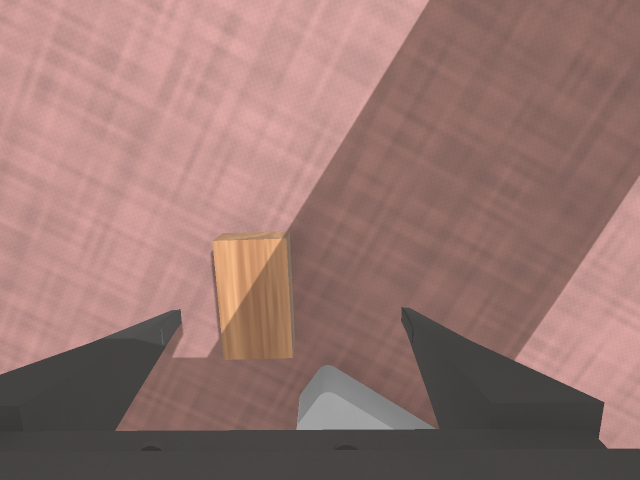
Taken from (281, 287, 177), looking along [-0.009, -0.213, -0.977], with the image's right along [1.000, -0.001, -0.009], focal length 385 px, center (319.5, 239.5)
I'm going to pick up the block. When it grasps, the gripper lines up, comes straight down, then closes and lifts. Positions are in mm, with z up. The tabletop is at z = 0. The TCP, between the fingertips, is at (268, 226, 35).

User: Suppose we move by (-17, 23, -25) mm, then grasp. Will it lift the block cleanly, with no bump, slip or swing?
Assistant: Yes

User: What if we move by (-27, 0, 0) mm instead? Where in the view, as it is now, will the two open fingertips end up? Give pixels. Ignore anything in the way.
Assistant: (113, 315) and (332, 313)

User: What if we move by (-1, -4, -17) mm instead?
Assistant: (194, 310) and (391, 308)

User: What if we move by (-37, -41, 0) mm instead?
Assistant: (100, 407) and (307, 406)

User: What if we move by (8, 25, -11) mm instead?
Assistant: (204, 249) and (417, 247)
